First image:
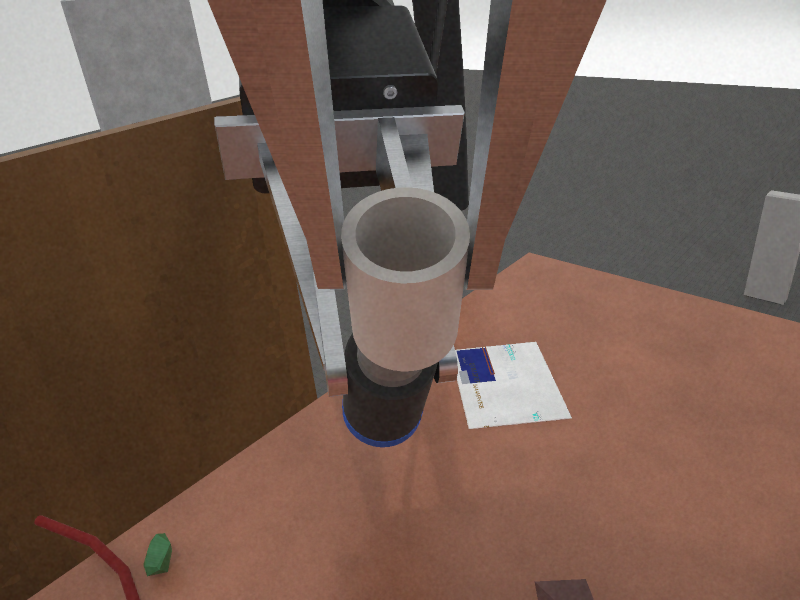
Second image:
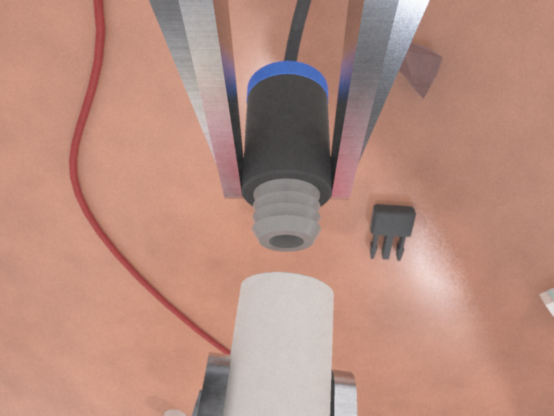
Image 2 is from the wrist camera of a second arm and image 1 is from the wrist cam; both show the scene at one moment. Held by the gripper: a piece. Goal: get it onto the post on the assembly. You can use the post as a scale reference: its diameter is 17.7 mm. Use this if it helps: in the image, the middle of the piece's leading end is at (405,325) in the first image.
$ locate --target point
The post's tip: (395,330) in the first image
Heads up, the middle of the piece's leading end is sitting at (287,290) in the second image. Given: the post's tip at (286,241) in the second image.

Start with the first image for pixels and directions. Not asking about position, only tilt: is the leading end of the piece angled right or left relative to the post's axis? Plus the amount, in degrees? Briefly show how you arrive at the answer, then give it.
Leading end at (405,325)
30 mm back along its center line: (405,233)
If it were straight, that would be at (421,243)
The difference has a component of 17.4 px left
At about 5.55 px/mm, that's 17.4 / 5.55 = 3.1 mm
Its tail end leans asin(3.1 / 30) = 6° that way, so its leading end points right
So: Right, 6 degrees
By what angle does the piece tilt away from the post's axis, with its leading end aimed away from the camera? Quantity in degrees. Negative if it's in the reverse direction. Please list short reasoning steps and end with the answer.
Leading end at (405,325)
30 mm back along its center line: (405,233)
If it were straight, that would be at (421,243)
The difference has a component of 7.6 px away from the camera
At about 4.39 px/mm, that's 7.6 / 4.39 = 1.7 mm
Its tail end leans asin(1.7 / 30) = 3° that way, so its leading end points toward the camera
So: -3
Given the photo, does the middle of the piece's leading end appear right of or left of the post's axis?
Right
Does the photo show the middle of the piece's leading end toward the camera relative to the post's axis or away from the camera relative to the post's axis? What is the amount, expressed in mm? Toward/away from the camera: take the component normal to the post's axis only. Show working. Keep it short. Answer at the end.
The first image: leading end at (405,325), post at (395,330)
The second image: leading end at (287,290), post at (286,241)
Let g be the gap along the axis, d the offset away from the first image's camera, and s the offset to the right in the first image
s ≈ 1.9 mm
In the first image it looks 1.4 mm out along the axis: 0.49 g + 0.87 d - 0.01 s = 1.4
In the second image it looks 12.2 mm out along the axis: 0.92 g - 0.36 d + 0.13 s = 12.2
Solving: g = 11.2 mm, d = -4.7 mm
So: Toward, 4.7 mm
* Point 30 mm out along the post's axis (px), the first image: (408,257)
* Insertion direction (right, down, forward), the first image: [-0.09, 0.53, 0.85]
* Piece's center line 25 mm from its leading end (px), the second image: (277,398)
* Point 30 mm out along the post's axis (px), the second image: (285,367)
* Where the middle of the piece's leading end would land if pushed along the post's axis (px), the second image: (287,249)
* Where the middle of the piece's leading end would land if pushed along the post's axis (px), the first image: (400,349)
